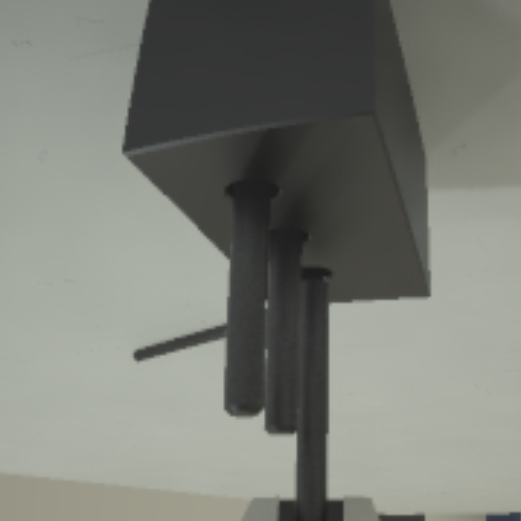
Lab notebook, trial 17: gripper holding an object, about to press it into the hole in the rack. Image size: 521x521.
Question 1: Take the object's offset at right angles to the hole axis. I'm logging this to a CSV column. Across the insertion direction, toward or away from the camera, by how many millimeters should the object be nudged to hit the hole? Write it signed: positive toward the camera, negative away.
-5.1

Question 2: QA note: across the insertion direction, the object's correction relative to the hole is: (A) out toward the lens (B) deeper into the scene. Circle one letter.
B

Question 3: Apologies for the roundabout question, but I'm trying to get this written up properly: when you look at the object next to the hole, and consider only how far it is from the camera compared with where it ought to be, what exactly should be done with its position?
Move it farther from the camera
